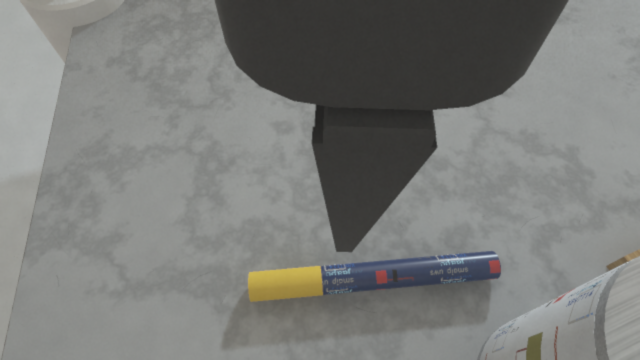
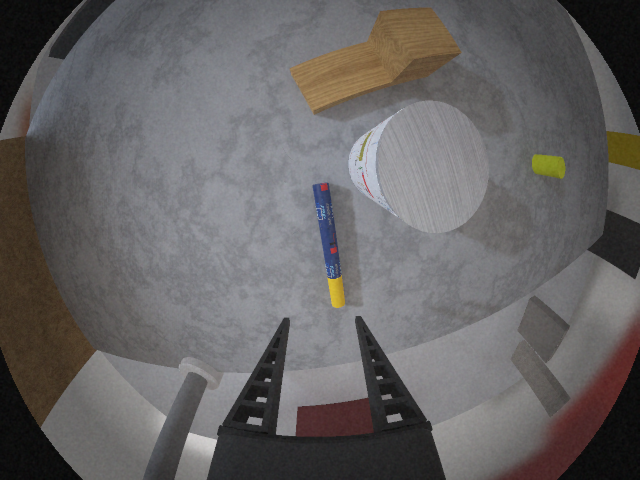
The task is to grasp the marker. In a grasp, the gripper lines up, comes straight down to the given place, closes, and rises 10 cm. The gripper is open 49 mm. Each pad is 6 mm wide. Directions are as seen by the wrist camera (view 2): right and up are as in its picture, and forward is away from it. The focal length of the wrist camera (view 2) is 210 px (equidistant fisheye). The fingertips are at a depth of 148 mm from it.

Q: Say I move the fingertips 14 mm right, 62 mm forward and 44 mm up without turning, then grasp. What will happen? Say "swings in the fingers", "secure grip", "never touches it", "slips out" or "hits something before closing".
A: never touches it

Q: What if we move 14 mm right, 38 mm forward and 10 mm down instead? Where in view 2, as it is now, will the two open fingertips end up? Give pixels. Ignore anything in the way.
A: [310, 315] and [362, 313]

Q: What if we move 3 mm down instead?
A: [289, 324] and [355, 323]
